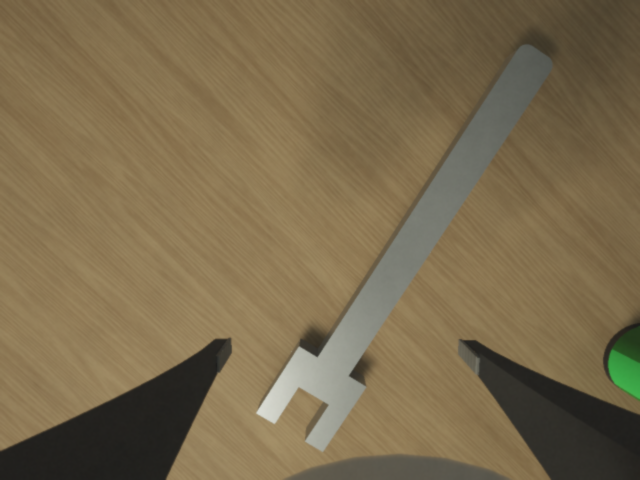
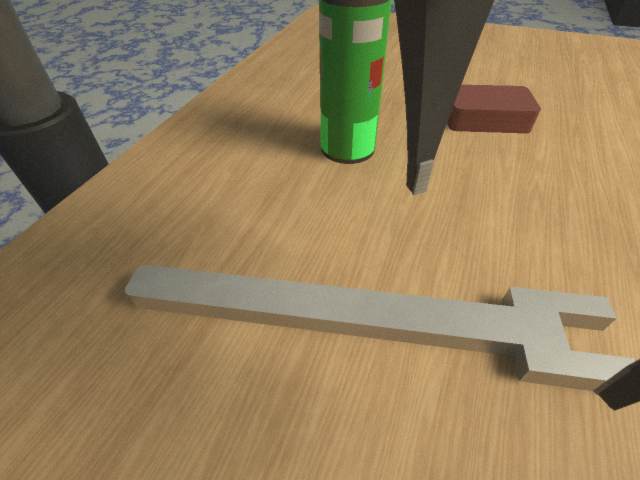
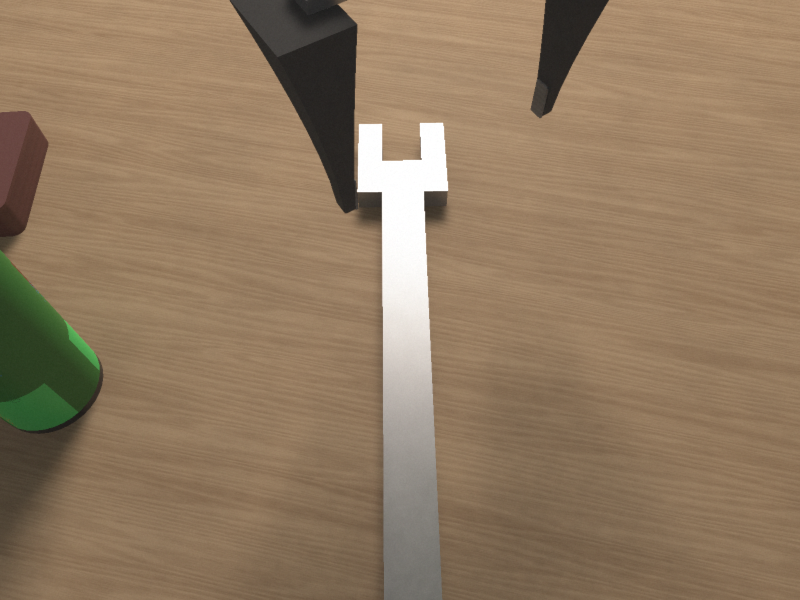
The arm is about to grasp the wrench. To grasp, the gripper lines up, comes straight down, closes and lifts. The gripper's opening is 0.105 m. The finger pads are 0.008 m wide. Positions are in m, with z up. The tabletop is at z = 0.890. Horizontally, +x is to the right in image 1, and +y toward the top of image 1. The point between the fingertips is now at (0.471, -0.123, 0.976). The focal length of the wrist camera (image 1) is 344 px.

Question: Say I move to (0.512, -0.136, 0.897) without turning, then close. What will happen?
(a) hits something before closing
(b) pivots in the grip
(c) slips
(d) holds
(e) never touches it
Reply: b

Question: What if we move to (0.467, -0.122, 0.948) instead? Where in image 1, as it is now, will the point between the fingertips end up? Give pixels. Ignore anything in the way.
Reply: (333, 322)

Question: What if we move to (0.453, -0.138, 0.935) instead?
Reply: (310, 341)

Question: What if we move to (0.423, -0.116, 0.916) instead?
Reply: (263, 296)

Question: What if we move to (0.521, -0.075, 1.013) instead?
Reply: (498, 257)

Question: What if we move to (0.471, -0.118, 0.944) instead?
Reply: (341, 313)

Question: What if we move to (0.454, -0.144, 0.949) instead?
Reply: (310, 361)

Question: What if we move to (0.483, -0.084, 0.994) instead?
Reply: (376, 272)
